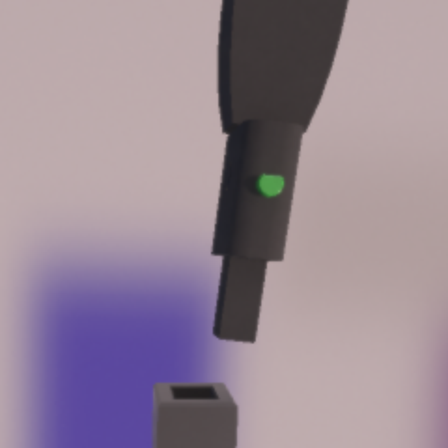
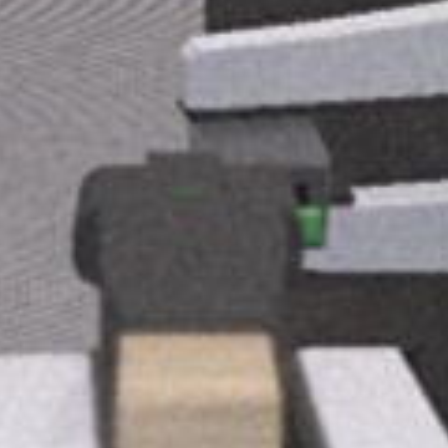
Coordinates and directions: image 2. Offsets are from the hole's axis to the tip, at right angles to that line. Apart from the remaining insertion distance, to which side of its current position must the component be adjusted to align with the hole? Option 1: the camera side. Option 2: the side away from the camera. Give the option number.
2
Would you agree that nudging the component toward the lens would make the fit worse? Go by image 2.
Yes
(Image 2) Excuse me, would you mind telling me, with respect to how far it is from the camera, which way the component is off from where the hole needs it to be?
Too near the camera
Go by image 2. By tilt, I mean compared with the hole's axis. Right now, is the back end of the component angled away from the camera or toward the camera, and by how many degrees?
Toward the camera, 7 degrees
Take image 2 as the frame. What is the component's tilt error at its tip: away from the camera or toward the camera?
The tip is off by 7° away from the camera.
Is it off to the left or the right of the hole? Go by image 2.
left
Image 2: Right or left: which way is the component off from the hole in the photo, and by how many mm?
Left, 6.6 mm
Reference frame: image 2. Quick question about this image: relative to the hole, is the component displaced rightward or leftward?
It's displaced leftward.
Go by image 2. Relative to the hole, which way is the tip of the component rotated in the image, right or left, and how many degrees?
Right, 2 degrees
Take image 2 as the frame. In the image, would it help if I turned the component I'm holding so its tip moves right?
No
